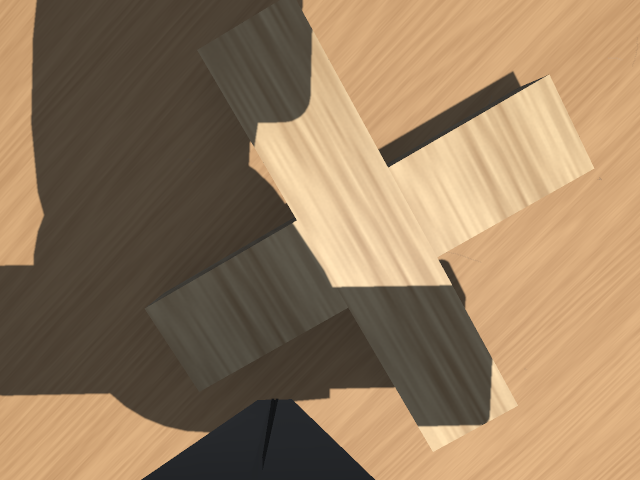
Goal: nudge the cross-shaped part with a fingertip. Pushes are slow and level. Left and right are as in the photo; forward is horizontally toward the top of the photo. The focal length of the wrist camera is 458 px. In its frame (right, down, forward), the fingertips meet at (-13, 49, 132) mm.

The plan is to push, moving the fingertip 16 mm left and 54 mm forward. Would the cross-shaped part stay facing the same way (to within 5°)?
No
